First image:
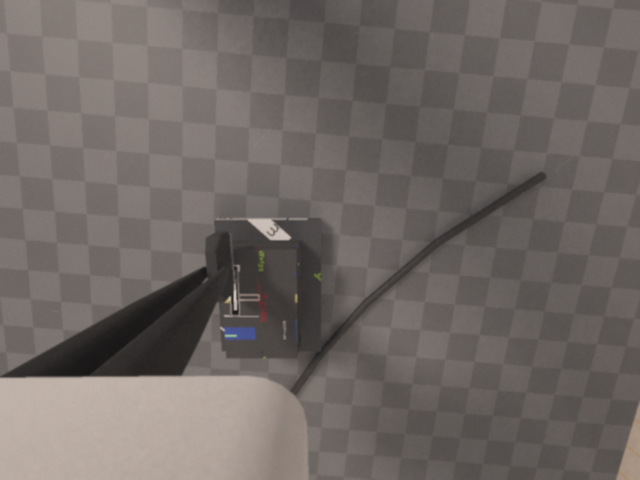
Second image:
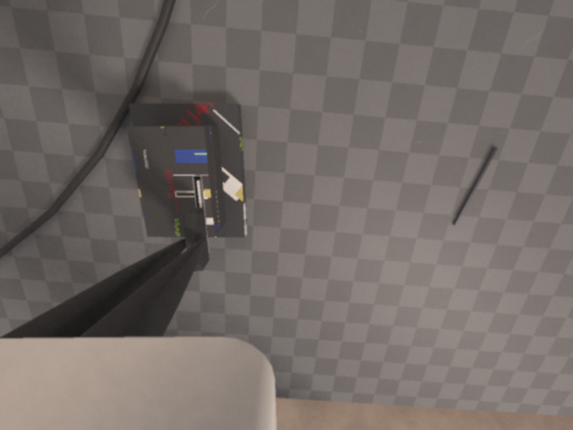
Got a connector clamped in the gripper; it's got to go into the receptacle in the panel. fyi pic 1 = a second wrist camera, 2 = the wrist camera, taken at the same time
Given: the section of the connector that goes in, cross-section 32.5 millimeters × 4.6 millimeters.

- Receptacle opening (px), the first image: (234,291)
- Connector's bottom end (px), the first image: (229,258)
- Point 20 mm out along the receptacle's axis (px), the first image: (224,303)
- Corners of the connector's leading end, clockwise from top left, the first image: (223,233), (231,233), (235,283), (228,283)
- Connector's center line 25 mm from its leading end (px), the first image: (214,272)
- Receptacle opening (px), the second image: (199,200)
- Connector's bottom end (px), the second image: (203,231)
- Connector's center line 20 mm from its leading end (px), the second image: (194,242)
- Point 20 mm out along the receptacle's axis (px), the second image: (189,209)
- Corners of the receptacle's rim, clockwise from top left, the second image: (193,175), (200,175), (205,222), (198,222)
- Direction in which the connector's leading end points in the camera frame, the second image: [-0.02, -0.28, 0.96]
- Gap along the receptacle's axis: 2.0 mm
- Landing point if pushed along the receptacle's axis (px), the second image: (204,230)
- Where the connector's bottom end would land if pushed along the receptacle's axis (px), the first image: (230,258)
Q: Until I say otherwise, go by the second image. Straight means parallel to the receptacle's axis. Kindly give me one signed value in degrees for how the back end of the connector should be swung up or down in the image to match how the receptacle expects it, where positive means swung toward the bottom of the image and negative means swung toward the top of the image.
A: +3°
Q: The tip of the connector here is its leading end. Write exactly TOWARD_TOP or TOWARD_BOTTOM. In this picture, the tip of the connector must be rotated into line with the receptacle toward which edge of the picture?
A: TOWARD_TOP
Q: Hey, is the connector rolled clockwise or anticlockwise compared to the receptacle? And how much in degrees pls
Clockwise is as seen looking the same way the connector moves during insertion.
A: Anticlockwise, 1°
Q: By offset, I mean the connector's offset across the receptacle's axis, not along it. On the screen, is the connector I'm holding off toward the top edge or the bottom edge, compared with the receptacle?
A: bottom
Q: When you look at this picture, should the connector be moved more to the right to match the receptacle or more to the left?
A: left
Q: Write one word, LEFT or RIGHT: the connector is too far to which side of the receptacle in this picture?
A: RIGHT
